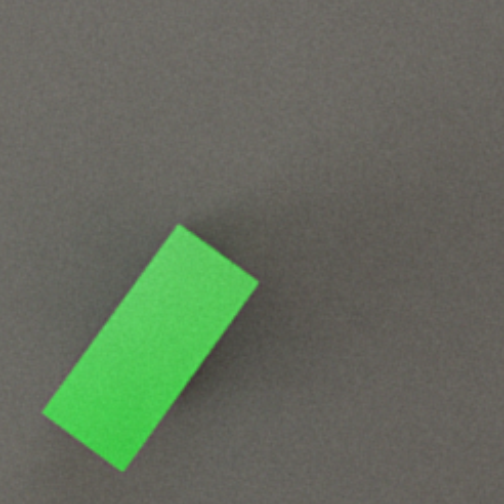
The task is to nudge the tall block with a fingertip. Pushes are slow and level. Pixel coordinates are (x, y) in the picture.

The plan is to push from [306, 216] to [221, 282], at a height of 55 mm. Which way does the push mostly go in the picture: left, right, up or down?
left

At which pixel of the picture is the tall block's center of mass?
[156, 330]

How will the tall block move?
It slides along with almost no turn.
